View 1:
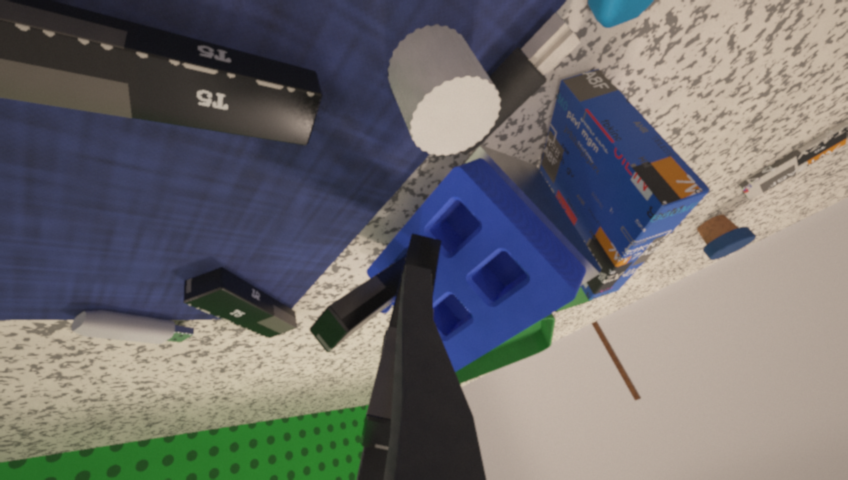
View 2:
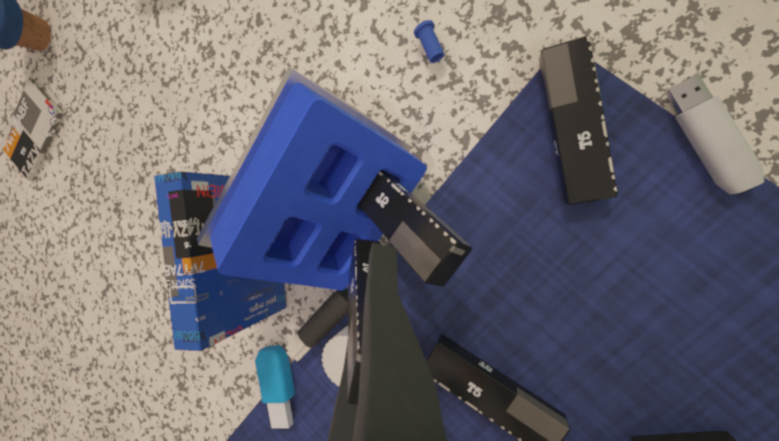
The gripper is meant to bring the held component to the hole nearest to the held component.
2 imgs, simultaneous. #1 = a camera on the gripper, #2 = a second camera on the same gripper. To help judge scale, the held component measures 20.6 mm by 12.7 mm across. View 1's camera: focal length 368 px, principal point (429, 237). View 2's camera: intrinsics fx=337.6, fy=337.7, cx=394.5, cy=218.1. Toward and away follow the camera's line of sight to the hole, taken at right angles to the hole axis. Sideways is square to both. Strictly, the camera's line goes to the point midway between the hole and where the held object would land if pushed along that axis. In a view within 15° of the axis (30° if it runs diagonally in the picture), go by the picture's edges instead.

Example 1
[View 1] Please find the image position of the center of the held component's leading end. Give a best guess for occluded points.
(422, 253)
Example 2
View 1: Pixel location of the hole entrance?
(451, 228)
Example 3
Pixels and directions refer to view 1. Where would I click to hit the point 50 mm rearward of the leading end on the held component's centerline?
(400, 357)
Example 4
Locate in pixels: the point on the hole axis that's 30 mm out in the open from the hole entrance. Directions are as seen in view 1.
(414, 253)
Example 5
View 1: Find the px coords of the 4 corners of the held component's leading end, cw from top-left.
(413, 233), (439, 239), (430, 270), (406, 265)
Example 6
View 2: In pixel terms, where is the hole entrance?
(342, 253)
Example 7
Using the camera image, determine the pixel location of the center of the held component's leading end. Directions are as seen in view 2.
(364, 258)
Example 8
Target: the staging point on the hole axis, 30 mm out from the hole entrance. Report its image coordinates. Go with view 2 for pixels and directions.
(368, 293)
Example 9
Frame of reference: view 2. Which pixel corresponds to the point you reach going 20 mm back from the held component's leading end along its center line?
(366, 279)
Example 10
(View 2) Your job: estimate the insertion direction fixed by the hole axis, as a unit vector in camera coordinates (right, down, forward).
[-0.51, -0.54, 0.67]
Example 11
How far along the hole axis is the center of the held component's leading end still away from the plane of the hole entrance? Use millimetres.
15.4 mm
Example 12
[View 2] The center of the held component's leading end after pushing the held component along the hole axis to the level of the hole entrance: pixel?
(350, 239)
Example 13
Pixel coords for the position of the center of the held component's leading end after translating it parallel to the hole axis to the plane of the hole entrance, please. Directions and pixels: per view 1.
(440, 240)
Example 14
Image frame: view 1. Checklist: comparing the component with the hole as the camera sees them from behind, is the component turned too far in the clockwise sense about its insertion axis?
No
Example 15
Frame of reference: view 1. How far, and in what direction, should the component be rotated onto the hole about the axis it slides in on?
22 degrees clockwise
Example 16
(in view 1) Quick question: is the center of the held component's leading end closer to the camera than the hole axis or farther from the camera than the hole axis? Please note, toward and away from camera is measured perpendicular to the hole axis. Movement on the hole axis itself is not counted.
Farther
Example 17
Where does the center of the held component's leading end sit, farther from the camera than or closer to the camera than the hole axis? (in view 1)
Farther
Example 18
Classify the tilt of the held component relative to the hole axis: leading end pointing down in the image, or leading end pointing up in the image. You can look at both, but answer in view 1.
Up
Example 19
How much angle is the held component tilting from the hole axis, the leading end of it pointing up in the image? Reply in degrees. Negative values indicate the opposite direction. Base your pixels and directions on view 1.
29
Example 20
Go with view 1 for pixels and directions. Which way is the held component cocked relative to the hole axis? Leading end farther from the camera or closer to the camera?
Farther
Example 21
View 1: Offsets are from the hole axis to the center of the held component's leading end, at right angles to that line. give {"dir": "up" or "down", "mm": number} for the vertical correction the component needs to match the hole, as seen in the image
{"dir": "up", "mm": 1.7}
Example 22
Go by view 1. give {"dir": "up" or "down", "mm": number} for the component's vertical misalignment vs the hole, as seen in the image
{"dir": "down", "mm": 1.7}
